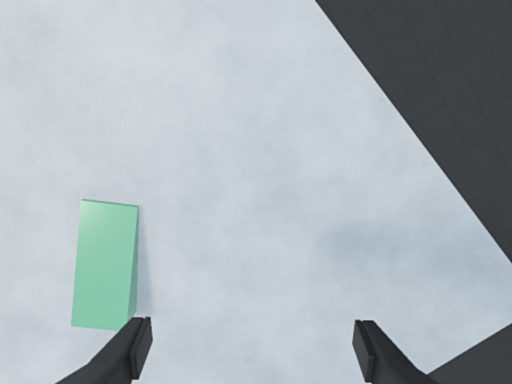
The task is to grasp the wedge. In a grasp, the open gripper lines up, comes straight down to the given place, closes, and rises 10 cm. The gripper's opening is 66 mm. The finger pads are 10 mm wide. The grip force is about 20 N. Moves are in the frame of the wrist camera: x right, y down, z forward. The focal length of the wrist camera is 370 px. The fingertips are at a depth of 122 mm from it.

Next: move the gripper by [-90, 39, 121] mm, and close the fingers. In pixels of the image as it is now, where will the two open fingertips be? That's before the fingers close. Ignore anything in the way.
[66, 320] and [167, 321]

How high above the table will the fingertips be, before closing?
5 mm

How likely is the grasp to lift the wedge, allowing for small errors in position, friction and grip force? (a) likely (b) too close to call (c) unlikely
c

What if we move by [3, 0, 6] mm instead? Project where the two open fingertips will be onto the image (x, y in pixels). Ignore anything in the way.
[164, 322] and [356, 325]

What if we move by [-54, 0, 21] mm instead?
[28, 308] and [200, 310]

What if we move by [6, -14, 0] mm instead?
[169, 285] and [370, 288]
